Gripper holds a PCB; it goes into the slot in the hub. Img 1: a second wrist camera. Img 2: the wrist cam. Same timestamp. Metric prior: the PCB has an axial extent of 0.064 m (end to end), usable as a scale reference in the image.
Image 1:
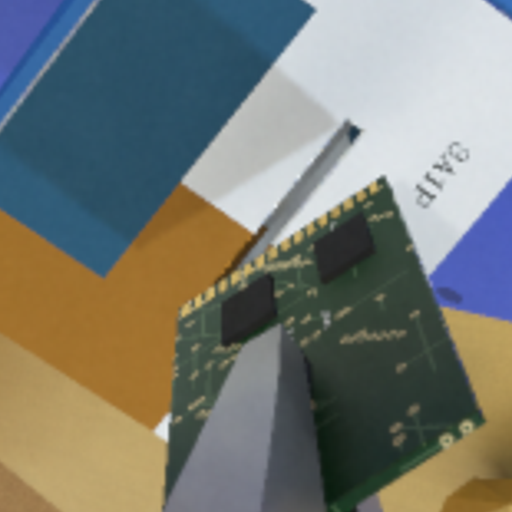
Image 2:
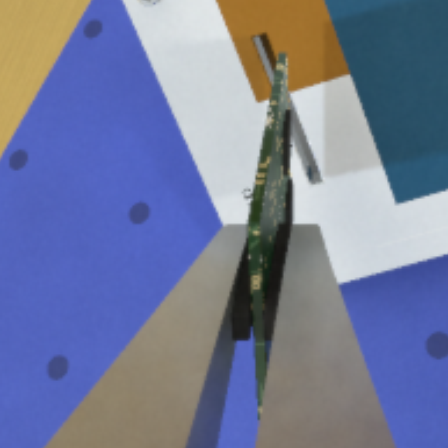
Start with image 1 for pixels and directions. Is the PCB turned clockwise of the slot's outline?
Yes.

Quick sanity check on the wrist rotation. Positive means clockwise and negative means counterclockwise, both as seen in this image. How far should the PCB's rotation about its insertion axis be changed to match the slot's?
-19°

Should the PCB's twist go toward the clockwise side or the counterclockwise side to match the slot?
counterclockwise

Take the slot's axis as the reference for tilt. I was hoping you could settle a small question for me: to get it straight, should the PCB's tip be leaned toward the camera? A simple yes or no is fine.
Yes

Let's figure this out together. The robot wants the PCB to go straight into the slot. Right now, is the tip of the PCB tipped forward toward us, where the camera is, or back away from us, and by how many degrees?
Back away from us, 2 degrees.

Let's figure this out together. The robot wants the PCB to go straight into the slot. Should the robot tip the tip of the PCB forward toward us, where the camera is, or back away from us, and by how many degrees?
Forward toward us, 2 degrees.
